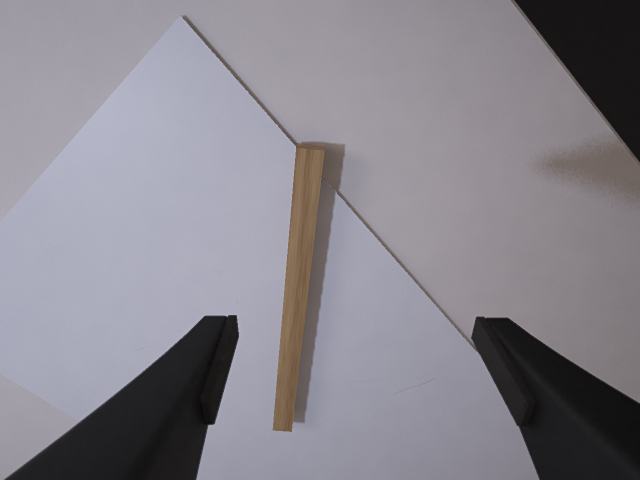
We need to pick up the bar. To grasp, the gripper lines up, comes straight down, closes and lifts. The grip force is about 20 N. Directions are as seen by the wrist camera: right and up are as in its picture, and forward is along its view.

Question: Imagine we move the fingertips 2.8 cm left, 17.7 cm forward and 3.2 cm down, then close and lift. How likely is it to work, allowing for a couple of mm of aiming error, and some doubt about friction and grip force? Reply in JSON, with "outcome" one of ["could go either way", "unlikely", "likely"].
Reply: {"outcome": "likely"}

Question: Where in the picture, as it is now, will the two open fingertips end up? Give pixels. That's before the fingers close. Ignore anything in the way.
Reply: (252, 315) and (336, 315)

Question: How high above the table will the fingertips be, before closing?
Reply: 0.9 cm

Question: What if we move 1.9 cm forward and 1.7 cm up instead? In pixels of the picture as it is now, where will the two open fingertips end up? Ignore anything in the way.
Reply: (251, 256) and (448, 258)

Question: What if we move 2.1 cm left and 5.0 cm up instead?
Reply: (156, 132) and (390, 134)

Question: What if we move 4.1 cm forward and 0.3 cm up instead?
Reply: (262, 292) and (428, 293)

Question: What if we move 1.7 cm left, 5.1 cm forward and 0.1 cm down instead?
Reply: (223, 299) and (379, 300)

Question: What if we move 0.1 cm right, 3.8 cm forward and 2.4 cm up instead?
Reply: (265, 234) and (434, 235)

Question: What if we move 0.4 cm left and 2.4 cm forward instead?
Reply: (243, 308) and (431, 309)

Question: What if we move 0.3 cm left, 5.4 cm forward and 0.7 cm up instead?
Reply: (259, 278) and (411, 279)
